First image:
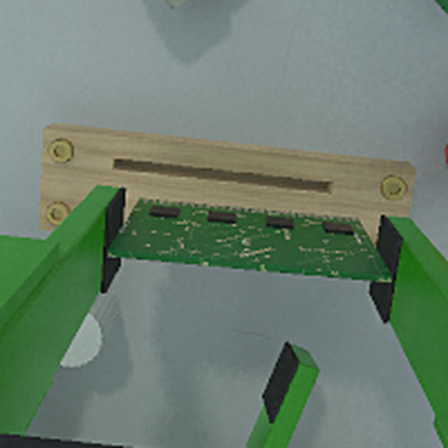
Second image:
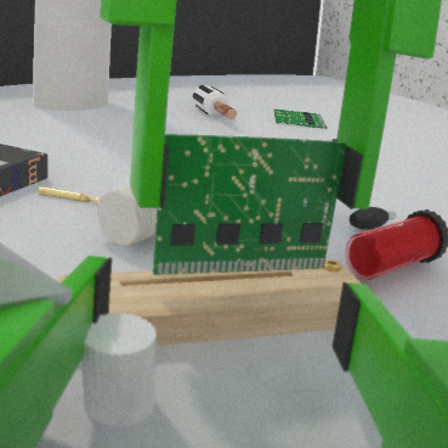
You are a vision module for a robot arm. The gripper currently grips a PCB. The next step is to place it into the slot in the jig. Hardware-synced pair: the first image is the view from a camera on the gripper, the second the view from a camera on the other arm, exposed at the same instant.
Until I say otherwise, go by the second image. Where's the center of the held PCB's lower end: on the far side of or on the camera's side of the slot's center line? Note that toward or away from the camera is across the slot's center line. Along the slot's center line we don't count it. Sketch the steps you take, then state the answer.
The second image: leading end at x=242, y=270, slot at x=210, y=278
The first image: leading end at x=248, y=211, slot at x=221, y=176
Let g be the gap along the axis, d the offset away from the second image's camera, and s the offset to the right in the second image
s ≈ 10.0 mm
In the second image it looks 3.2 mm out along the axis: 0.89 g + 0.46 d - 0.01 s = 3.2
In the first image it looks 6.8 mm out along the axis: 0.22 g - 0.96 d + 0.16 s = 6.8
Solving: g = 5.8 mm, d = -4.1 mm
So: camera's side

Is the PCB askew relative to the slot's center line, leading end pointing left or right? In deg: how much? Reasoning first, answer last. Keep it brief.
Leading end at x=242, y=270
30 mm back along its center line: x=254, y=179
If it were straight, that would be at x=251, y=179
The difference has a component of 2.3 px right
At about 3.38 px/mm, that's 2.3 / 3.38 = 0.7 mm
Its tail end leans asin(0.7 / 30) = 1° that way, so its leading end points left
So: left, 1°

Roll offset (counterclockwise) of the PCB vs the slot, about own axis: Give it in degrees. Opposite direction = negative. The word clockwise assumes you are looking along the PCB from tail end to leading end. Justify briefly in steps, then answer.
Across its leading end, its midline runs from x=155, y=274 to x=320, y=267
Matched to the slot, that would run from x=155, y=273 to x=320, y=268
So it's rolled about 1° counterclockwise
So: 1
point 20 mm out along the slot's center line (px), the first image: x=216, y=194
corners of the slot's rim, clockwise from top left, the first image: x=114, y=159, x=331, y=183, x=330, y=193, x=113, y=169
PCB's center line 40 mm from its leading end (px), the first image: x=249, y=261
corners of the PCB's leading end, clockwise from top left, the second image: x=155, y=272, x=319, y=266, x=321, y=268, x=156, y=275
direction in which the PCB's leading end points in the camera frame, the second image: [-0.09, 0.91, 0.40]
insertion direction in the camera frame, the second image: [-0.07, 0.91, 0.42]
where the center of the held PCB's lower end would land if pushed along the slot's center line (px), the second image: x=240, y=287
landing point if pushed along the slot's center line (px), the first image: x=248, y=205

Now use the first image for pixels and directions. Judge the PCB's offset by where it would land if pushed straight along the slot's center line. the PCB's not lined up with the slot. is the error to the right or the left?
to the right

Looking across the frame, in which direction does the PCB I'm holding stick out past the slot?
To the right.

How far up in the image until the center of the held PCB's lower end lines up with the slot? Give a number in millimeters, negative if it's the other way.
7.9

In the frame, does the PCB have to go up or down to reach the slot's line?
It has to go up in the frame.
